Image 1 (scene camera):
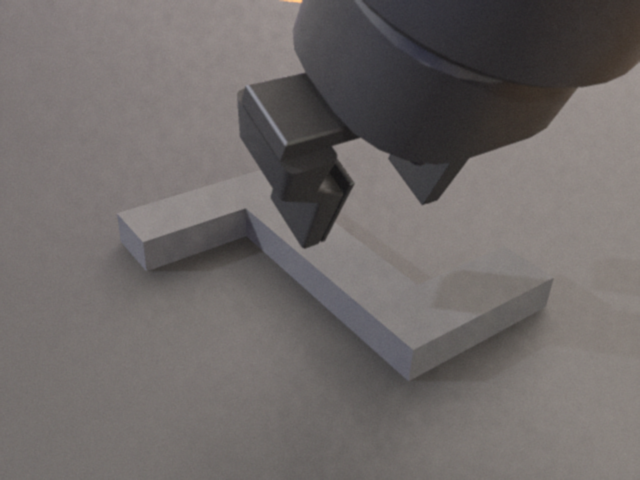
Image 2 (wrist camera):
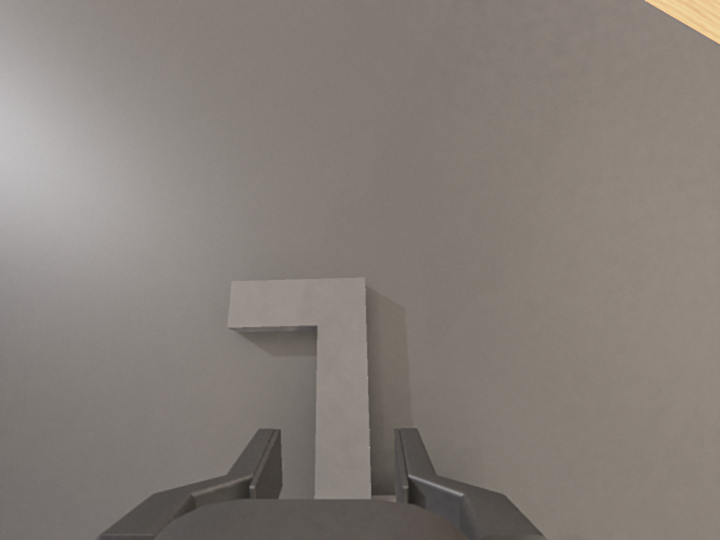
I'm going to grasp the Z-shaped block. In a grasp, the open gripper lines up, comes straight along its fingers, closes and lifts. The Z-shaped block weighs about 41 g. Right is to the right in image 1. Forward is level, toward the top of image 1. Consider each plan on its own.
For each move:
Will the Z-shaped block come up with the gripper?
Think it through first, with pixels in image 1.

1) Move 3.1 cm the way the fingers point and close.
Open fingertips: [282, 270] and [370, 237]
Their height above the table: 0.8 cm
Way in: clear.
The fingers overlap it by 0.8 cm from their tips.
Width at the pads: 2.0 cm
Once gripped, the pads press on it head-on.
Weight: about 41 g
Center of mass: [325, 258]
The pads can hold that.
Answer: Yes.

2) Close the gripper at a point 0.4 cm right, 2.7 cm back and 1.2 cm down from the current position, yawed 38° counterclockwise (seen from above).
Open fingertips: [356, 327] and [387, 251]
Their height above the table: 2.5 cm
Way in: clear.
Between the pads: nothing. They close 0.9 cm short of it.
Answer: No.

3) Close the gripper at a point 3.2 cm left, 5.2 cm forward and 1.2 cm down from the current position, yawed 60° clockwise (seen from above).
Open fingertips: [219, 138] and [305, 161]
Their height above the table: 2.5 cm
Way in: clear.
Between the pads: nothing. They close 1.0 cm short of it.
Answer: No.
